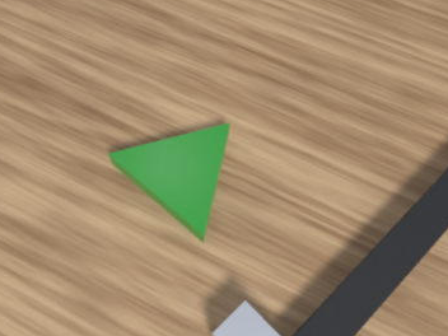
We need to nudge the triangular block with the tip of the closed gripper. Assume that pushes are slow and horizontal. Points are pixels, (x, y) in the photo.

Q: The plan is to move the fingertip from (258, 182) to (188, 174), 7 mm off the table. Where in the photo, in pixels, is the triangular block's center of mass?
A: (181, 173)

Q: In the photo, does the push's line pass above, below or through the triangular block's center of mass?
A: Through it

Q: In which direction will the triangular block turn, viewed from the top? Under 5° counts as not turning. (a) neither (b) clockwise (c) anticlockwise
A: a
